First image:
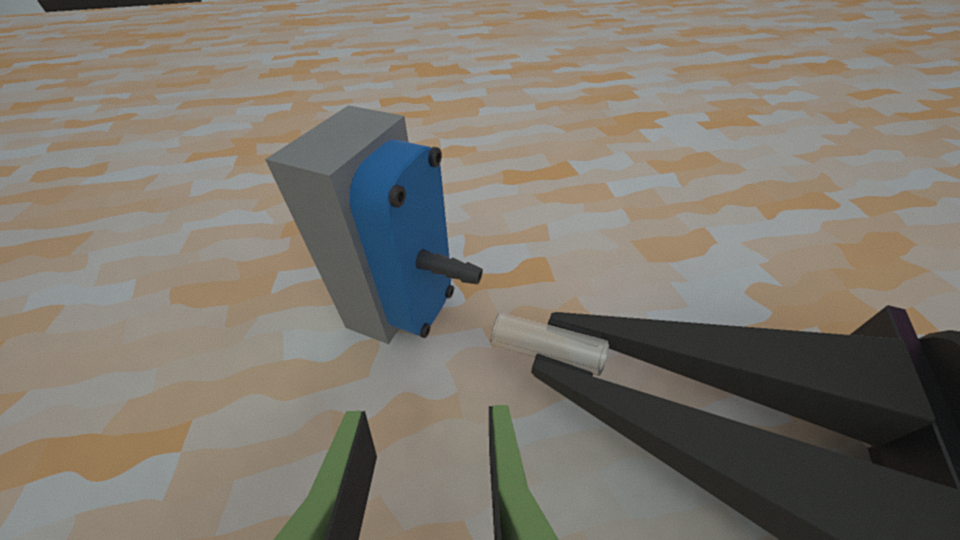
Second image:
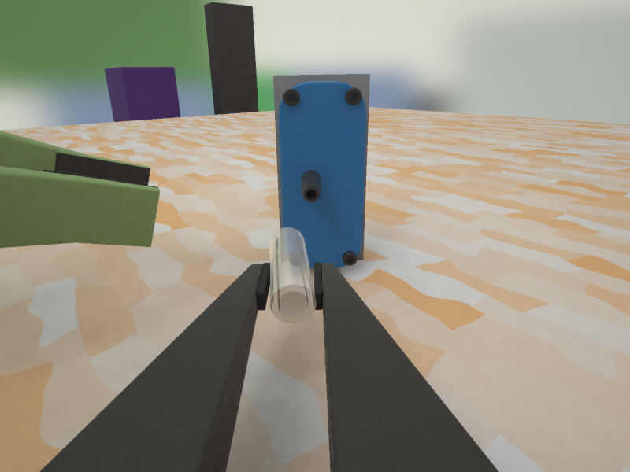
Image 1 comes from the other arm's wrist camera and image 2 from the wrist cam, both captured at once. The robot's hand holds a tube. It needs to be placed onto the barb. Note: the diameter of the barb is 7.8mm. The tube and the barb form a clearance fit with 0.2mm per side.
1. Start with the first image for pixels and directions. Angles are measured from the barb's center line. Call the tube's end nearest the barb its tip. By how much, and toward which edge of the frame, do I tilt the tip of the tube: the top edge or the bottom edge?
3° toward the top edge
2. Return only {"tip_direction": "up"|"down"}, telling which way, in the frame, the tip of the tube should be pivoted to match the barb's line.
{"tip_direction": "up"}
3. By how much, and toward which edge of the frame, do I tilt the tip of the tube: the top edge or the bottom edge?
3° toward the top edge
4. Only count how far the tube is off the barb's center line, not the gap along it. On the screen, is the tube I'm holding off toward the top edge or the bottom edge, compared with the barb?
bottom
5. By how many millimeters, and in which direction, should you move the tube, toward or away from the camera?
7 mm toward the camera
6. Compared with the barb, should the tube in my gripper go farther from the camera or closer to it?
It should go closer to the camera.
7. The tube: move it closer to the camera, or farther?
Closer
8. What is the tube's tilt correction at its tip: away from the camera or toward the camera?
The tip needs 5° away from the camera.
